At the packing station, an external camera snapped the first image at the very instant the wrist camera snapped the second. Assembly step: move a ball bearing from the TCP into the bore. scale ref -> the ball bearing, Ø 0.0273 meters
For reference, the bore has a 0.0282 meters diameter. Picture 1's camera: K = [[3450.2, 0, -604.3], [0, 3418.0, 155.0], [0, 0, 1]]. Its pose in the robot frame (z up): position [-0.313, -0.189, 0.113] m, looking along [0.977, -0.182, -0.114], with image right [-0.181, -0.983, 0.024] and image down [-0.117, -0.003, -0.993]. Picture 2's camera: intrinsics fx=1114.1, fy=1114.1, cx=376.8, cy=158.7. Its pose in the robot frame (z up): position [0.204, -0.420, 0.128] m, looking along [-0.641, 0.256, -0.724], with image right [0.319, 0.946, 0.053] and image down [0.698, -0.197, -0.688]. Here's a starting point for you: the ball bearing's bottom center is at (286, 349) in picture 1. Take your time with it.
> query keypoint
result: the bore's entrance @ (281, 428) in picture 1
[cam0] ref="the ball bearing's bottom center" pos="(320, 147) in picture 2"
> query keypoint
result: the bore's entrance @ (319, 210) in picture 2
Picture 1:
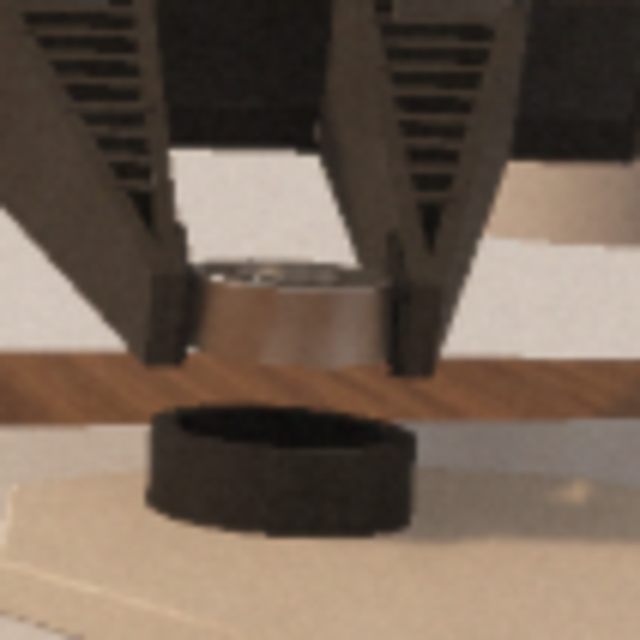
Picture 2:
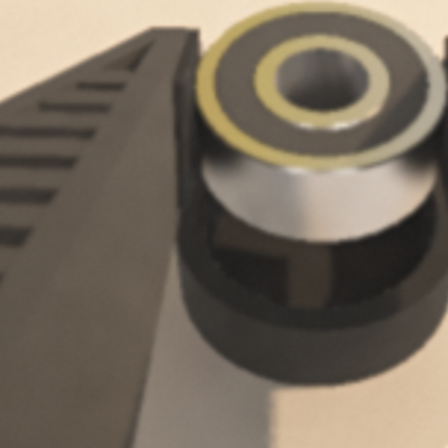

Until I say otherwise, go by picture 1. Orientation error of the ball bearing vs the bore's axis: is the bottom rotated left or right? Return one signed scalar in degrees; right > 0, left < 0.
0
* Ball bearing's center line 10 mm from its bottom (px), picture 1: (290, 277)
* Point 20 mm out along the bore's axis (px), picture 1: (289, 284)
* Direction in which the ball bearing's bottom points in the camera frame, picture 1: [-0.02, 0.99, 0.11]
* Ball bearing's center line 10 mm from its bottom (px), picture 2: (322, 83)
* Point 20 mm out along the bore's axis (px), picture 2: (321, 89)
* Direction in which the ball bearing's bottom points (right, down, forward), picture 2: [-0.05, 0.69, 0.72]
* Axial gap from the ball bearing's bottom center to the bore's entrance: 11 mm
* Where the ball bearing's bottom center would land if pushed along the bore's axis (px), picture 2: (319, 210)
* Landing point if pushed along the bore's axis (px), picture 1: (281, 428)
